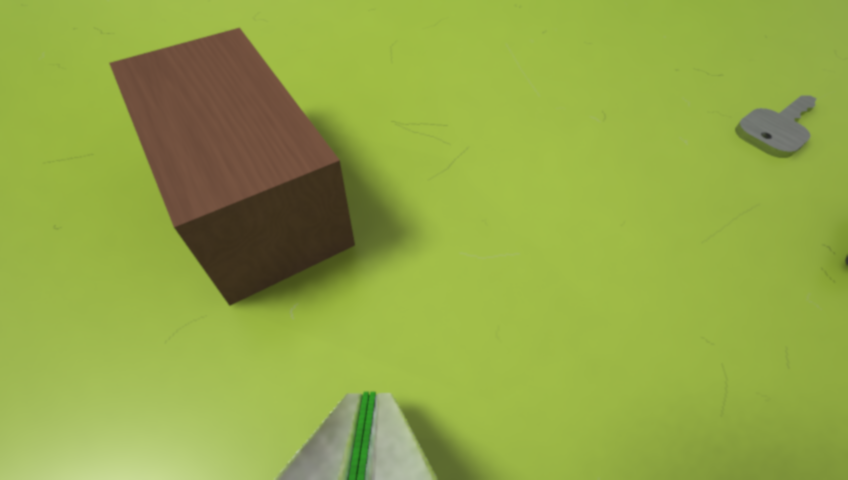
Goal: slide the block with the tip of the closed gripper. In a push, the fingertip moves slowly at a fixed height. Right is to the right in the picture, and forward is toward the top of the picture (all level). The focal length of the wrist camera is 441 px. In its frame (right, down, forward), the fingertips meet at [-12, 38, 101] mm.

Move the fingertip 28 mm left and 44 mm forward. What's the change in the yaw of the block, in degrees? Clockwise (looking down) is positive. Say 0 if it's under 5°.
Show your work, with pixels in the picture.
The push goes from [370, 404] to [284, 246].
In the picture, it goes mostly up.
The center of mass is at [235, 156]. Projected to the push's height, it's at [245, 179].
The push's line passes through the center of mass.
Pushing up, through the center of mass, slides it with almost no turn.
Answer: 0

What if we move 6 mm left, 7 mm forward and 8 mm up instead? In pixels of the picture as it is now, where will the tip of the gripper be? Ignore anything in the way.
[341, 361]
